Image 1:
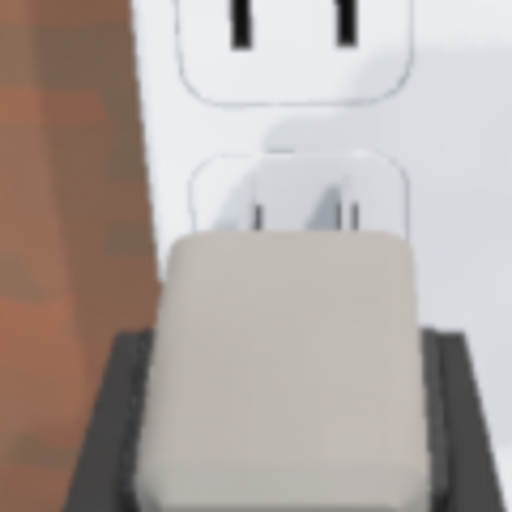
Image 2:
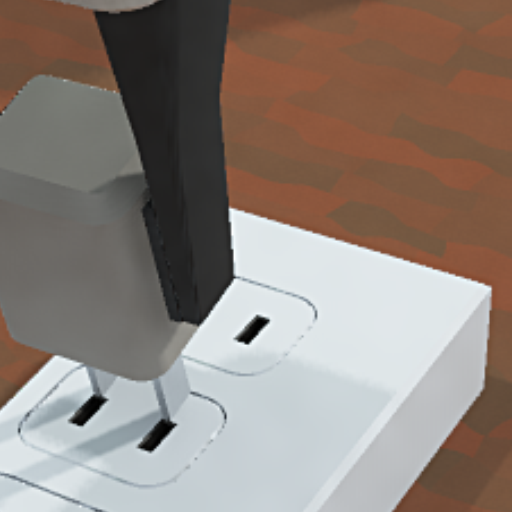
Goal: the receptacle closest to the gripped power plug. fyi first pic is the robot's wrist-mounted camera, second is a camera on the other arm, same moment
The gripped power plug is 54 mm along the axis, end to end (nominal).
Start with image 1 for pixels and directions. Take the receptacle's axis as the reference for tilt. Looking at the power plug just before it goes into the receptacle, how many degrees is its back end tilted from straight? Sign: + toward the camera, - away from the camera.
-11°

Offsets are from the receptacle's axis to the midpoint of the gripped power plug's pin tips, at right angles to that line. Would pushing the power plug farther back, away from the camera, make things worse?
No

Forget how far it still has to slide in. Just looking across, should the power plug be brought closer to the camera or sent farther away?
farther away
